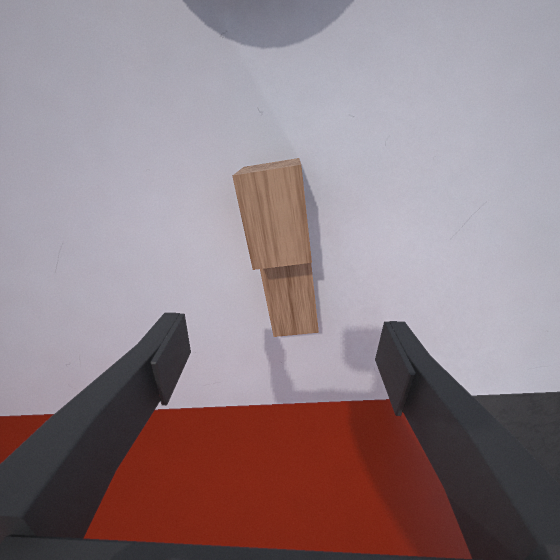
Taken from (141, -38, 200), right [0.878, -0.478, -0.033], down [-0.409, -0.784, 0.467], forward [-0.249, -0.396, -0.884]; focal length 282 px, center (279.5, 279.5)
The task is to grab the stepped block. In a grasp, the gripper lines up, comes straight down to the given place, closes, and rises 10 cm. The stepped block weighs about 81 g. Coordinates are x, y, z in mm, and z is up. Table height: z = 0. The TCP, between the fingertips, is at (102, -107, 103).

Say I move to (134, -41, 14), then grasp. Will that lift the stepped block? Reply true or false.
false

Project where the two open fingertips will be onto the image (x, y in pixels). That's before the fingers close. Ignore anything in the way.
(211, 140) and (352, 144)

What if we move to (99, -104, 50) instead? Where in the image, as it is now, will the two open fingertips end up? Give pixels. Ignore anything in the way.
(209, 276) and (348, 281)

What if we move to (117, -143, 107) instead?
(258, 383) and (440, 390)

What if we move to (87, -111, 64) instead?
(193, 305) and (337, 310)

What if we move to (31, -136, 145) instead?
(60, 513) and (262, 523)

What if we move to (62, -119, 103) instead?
(138, 379) and (307, 386)

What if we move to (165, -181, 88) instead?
(375, 371) and (534, 378)

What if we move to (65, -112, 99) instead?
(138, 362) and (307, 369)

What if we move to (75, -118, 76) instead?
(177, 335) and (325, 341)
